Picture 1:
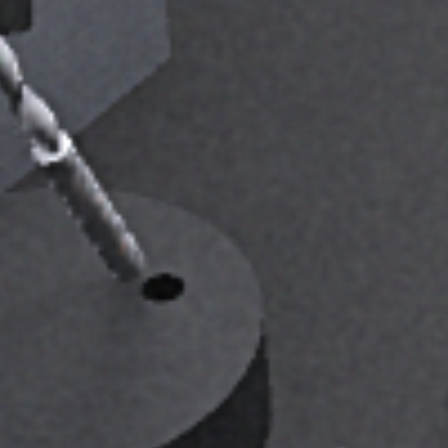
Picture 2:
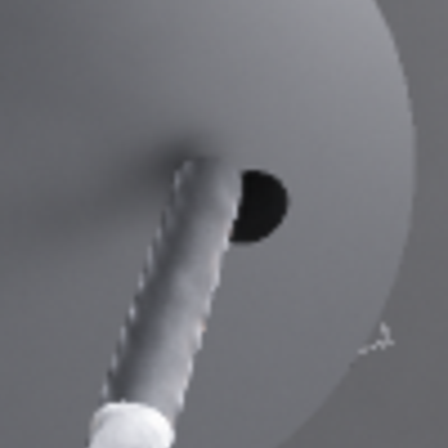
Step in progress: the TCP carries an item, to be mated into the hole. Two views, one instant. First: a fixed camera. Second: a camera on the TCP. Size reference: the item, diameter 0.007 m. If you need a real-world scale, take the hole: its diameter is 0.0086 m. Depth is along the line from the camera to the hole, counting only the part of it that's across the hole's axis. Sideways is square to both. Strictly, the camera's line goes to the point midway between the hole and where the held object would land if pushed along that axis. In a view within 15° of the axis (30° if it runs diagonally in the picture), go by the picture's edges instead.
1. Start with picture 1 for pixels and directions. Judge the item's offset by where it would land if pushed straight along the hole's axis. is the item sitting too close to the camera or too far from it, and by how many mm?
too far from the camera, 4 mm
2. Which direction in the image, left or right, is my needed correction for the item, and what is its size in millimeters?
Right, 6 mm
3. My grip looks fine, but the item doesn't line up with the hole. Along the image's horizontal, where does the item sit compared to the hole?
To the left of it.
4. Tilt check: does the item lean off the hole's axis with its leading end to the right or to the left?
right
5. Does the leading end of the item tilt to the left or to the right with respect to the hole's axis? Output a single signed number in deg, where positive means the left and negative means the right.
-16
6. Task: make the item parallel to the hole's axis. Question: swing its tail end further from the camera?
yes
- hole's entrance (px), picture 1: [162, 288]
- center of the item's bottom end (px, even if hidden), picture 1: [130, 268]
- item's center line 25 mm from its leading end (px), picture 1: [81, 193]
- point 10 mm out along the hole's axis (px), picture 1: [157, 246]
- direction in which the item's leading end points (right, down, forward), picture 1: [0.31, 0.52, 0.80]
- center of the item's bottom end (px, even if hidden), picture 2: [210, 181]
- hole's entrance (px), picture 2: [248, 207]
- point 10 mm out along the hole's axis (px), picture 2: [267, 246]
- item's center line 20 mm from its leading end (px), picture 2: [174, 296]
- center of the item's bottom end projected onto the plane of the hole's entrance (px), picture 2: [205, 171]
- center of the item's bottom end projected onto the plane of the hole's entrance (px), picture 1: [132, 280]
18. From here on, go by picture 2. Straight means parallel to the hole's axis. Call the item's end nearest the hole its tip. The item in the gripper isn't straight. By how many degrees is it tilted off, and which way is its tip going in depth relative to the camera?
2°, tip toward the camera
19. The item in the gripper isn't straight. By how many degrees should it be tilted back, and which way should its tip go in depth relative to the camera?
2°, tip away from the camera
